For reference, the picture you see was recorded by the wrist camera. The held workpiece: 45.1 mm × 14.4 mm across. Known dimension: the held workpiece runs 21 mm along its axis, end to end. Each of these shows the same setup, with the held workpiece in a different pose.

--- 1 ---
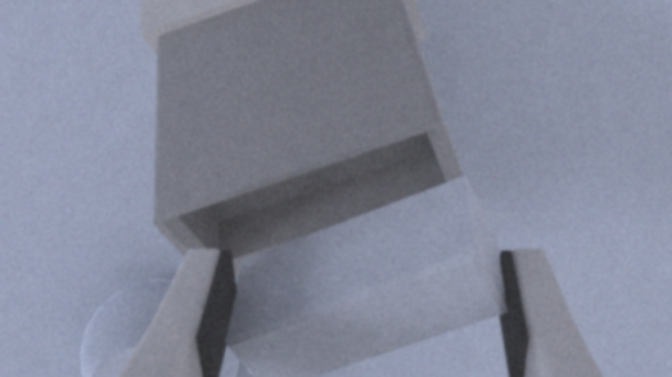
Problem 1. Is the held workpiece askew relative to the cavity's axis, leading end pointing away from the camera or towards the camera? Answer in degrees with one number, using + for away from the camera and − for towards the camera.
16.8
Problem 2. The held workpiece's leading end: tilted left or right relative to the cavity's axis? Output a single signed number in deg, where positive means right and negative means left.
9.8
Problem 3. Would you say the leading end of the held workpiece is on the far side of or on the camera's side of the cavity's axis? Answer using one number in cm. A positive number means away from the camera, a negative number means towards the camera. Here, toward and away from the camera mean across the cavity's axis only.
-0.15
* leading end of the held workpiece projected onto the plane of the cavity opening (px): (358, 196)
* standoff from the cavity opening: 1.09 cm

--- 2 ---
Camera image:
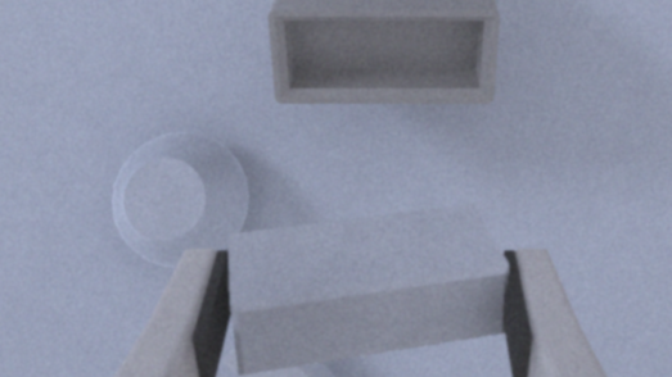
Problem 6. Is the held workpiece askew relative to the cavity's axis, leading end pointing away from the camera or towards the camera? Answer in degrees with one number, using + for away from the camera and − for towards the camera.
6.7
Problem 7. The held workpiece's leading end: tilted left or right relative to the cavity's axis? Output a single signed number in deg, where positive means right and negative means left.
-11.7
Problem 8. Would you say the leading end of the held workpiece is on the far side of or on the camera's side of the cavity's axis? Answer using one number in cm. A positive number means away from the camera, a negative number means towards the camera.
0.60
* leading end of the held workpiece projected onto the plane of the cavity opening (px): (365, 78)
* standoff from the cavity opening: 6.55 cm

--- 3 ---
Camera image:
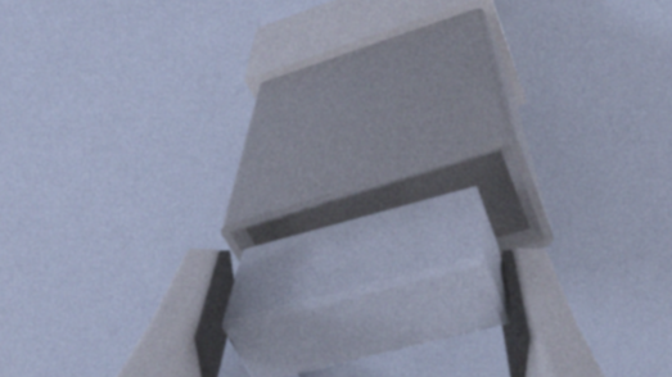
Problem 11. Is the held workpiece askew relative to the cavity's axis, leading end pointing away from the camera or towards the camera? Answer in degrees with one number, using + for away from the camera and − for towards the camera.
5.2
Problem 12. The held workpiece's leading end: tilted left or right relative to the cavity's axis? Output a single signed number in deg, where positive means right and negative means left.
2.7
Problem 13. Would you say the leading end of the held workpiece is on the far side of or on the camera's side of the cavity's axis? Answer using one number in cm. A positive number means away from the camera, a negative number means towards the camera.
0.11
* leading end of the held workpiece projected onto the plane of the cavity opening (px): (370, 240)
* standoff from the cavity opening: 0.15 cm

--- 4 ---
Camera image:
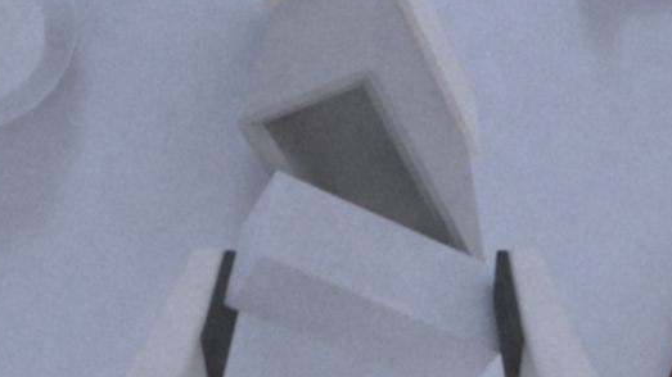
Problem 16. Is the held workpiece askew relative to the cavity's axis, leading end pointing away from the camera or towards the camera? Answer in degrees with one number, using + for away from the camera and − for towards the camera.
0.0
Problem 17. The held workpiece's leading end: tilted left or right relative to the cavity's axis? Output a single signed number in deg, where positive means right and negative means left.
0.0
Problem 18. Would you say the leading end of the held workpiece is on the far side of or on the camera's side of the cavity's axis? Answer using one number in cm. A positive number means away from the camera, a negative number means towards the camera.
0.36
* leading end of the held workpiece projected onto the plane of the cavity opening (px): (370, 229)
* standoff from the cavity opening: 0.40 cm

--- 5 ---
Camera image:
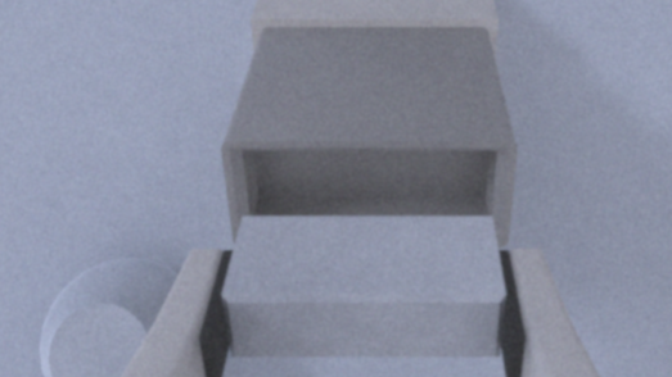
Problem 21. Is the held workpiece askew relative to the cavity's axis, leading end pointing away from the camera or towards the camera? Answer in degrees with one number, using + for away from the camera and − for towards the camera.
0.0
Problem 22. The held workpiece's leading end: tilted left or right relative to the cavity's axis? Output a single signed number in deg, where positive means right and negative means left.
0.0
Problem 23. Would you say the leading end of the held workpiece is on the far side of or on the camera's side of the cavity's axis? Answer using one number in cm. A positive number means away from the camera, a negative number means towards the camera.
0.00
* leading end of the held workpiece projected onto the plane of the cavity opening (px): (370, 196)
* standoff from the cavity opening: 1.41 cm

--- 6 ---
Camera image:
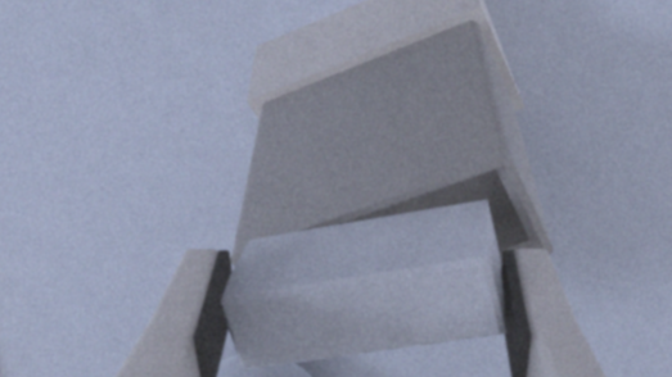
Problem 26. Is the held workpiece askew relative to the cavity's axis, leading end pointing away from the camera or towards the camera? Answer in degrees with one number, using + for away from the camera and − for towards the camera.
14.7
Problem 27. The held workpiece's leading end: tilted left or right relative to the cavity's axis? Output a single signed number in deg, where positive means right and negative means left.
7.3
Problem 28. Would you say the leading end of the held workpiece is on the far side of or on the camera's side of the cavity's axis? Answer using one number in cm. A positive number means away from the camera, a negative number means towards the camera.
-0.44
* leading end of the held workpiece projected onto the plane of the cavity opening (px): (375, 239)
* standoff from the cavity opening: 0.32 cm

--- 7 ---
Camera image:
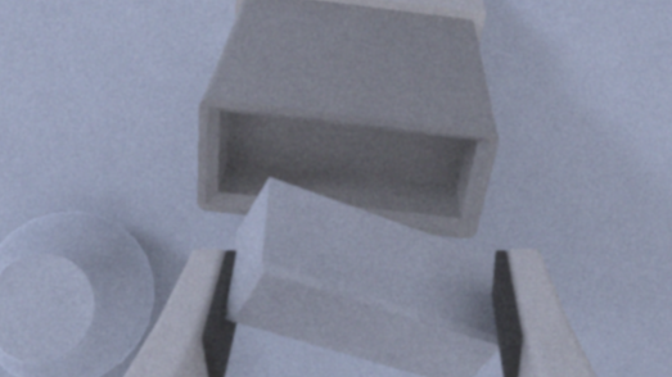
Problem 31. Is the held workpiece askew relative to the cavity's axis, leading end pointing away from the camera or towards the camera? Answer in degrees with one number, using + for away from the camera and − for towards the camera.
-4.4
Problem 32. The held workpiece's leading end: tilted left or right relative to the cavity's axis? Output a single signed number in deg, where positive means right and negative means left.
-4.3
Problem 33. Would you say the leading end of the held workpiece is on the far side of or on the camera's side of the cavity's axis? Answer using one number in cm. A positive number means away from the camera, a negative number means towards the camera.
0.48
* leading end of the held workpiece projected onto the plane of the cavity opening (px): (368, 193)
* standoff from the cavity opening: 1.42 cm

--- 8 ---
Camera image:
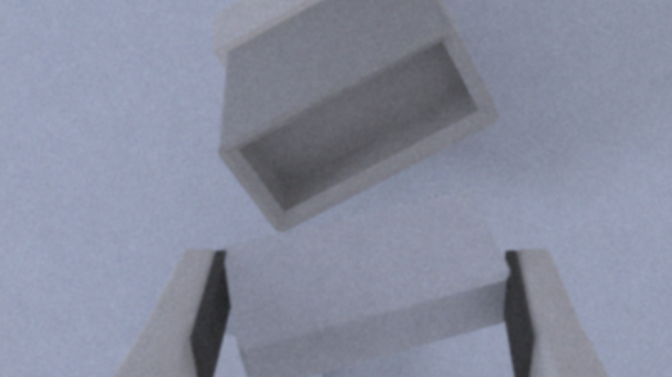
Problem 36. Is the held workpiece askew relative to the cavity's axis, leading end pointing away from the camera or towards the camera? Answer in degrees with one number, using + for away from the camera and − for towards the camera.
-13.5
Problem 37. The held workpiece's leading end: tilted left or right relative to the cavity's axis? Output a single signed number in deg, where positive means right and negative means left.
-5.2
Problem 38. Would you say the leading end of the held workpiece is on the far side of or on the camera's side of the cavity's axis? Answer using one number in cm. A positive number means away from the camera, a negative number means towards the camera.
0.31
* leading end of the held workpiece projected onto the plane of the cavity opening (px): (336, 151)
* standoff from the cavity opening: 3.17 cm
